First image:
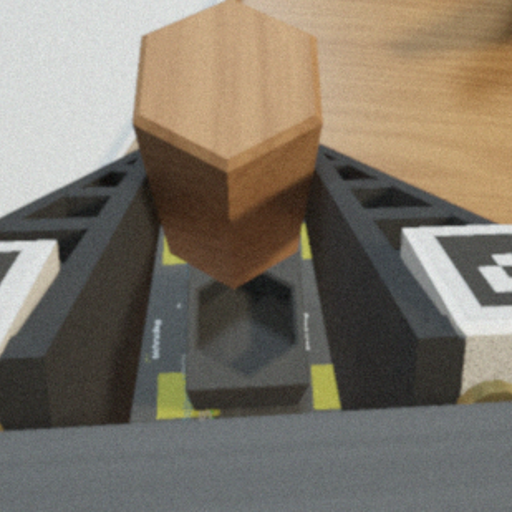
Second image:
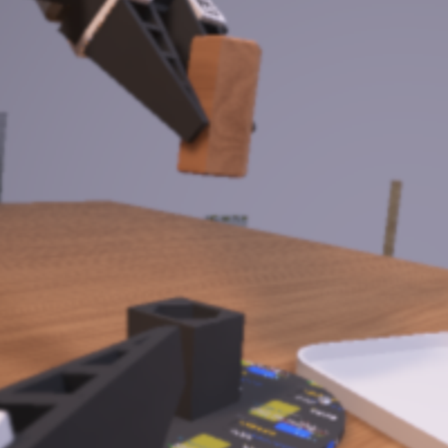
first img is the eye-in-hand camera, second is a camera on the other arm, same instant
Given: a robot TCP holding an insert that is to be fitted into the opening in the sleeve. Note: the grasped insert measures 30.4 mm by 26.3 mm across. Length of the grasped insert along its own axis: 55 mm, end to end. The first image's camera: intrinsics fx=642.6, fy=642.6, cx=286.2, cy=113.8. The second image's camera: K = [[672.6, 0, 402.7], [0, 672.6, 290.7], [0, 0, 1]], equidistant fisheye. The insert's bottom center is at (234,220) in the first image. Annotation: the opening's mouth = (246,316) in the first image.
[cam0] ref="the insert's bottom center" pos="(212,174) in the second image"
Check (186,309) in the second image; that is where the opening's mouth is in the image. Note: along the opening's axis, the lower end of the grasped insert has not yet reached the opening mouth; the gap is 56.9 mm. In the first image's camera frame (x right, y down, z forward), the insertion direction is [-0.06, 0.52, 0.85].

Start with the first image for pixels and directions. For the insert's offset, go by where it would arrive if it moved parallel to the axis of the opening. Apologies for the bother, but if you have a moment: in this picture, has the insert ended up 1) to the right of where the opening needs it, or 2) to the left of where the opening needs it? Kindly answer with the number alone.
2
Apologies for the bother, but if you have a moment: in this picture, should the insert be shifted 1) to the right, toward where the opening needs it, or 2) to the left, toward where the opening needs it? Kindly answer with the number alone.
1
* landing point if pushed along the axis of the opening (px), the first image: (235,295)
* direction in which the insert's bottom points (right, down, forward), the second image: [-0.13, 0.98, 0.18]
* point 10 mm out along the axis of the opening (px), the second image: (187,286)
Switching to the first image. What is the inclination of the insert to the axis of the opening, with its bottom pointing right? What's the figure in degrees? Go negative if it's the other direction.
0.5
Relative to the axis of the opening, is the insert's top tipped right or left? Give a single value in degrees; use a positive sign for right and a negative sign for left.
-0.5
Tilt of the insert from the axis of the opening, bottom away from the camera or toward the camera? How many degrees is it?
0.0 degrees
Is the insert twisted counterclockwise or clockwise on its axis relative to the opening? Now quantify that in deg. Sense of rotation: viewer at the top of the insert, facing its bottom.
clockwise, 1.5 degrees
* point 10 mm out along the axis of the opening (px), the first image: (246,307)
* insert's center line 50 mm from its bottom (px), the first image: (229,91)
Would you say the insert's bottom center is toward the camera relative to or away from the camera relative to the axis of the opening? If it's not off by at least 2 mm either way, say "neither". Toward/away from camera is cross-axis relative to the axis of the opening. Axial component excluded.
away
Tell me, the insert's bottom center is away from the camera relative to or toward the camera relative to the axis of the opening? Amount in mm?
away, 6.0 mm
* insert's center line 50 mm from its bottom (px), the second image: (227,52)
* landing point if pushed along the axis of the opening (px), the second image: (201,311)
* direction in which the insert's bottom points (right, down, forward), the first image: [-0.06, 0.52, 0.85]
